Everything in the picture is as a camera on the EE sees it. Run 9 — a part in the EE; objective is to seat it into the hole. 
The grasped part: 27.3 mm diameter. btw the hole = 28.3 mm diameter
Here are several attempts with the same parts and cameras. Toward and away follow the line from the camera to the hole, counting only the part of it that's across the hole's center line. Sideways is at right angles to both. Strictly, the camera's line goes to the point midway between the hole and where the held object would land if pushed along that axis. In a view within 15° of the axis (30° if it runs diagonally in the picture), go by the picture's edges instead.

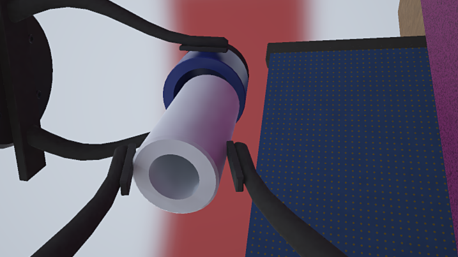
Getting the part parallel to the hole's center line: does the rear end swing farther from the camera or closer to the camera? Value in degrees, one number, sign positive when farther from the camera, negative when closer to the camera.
-2.7

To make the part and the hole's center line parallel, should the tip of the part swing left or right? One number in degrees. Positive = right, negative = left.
-1.3
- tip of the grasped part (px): (208, 104)
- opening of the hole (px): (203, 98)
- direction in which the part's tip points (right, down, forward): [0.22, -0.36, 0.91]
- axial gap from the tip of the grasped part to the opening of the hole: 7.8 mm

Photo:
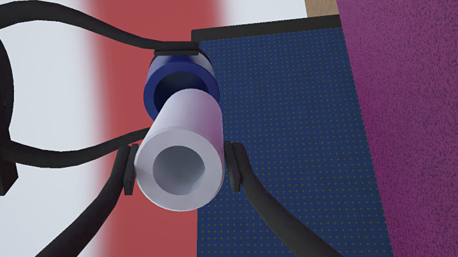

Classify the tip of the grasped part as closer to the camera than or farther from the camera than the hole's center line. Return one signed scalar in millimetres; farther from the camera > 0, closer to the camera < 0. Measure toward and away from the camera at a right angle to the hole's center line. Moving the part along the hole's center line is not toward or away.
0.8

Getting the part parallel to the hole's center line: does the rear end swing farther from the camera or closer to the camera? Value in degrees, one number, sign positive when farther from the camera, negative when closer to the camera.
9.4

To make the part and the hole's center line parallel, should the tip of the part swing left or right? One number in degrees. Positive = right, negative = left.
-5.2
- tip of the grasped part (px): (191, 118)
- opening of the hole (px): (181, 98)
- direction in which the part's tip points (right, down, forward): [0.07, -0.21, 0.98]
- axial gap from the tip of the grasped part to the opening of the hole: 23.9 mm

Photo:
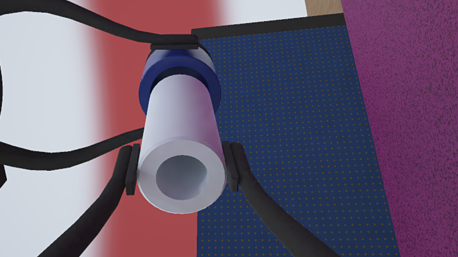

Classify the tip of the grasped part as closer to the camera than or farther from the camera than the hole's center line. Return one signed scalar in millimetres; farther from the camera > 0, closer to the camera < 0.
0.0

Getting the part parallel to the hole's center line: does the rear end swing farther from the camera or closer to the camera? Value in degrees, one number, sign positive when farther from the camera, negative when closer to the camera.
0.0

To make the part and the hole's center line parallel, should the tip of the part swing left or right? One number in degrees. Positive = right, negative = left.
0.0
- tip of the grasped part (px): (180, 103)
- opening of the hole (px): (180, 95)
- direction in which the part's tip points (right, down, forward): [-0.04, -0.36, 0.93]
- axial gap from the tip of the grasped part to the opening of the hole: 10.4 mm

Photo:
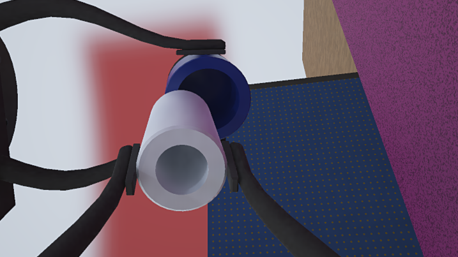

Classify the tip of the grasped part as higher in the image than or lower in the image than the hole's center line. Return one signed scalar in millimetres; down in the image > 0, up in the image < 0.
9.0

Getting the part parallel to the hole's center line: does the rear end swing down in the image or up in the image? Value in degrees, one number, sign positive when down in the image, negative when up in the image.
0.0

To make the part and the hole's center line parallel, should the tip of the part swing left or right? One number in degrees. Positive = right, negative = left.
0.0
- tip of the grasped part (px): (180, 120)
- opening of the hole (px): (207, 100)
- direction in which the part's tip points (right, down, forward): [-0.03, -0.20, 0.98]

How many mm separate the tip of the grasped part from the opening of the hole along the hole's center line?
Can't tell exactly from nearly end-on: roughly 0 to 6 mm. A look from the side would help.

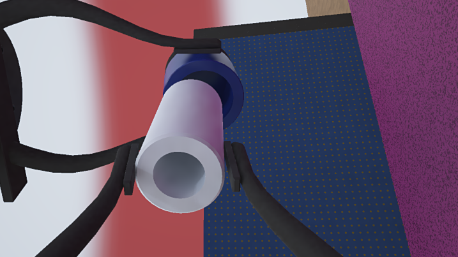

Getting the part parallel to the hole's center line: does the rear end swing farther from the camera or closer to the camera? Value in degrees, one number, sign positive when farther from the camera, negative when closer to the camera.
3.9

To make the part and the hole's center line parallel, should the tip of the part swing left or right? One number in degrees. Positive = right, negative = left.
-5.2
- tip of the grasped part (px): (191, 108)
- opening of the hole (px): (203, 99)
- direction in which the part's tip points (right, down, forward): [0.06, -0.31, 0.95]
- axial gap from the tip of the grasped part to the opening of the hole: 11.6 mm

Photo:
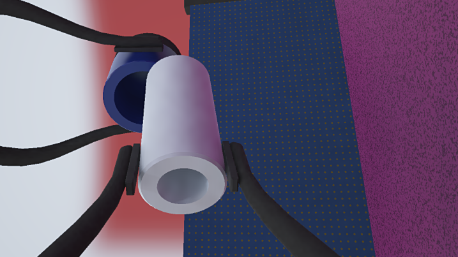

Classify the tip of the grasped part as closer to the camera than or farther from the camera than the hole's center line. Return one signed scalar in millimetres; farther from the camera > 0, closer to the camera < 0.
-14.1

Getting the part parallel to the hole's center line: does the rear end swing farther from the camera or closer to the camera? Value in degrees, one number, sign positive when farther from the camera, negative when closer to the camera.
-6.9

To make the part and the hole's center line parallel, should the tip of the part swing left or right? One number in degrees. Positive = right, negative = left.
1.0
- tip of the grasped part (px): (178, 83)
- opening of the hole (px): (144, 98)
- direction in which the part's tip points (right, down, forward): [-0.05, -0.57, 0.82]
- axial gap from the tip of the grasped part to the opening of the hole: 10.3 mm

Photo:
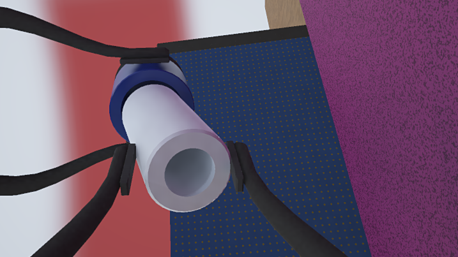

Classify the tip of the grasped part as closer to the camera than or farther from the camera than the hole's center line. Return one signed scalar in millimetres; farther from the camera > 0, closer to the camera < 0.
0.0

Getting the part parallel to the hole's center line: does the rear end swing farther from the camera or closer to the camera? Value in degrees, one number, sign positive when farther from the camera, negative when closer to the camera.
3.1

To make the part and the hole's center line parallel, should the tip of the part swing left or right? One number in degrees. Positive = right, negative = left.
9.0
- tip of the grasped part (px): (153, 114)
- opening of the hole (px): (152, 110)
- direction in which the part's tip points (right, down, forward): [-0.28, -0.26, 0.93]
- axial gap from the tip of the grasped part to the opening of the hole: 5.2 mm

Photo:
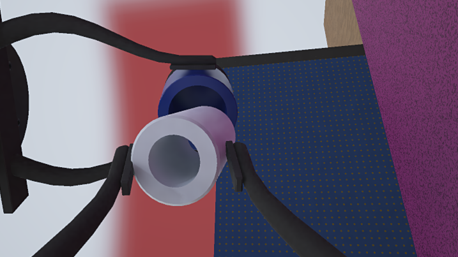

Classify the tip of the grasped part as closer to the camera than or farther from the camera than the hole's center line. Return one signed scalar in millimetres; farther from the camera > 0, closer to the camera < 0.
5.4

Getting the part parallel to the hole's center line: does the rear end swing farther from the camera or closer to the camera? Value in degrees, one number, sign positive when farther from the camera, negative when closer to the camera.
15.5

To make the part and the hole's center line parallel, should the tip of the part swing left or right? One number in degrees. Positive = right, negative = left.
-9.6
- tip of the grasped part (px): (204, 136)
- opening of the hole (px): (197, 113)
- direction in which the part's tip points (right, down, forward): [0.19, -0.03, 0.98]
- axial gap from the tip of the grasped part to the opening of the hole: 15.9 mm
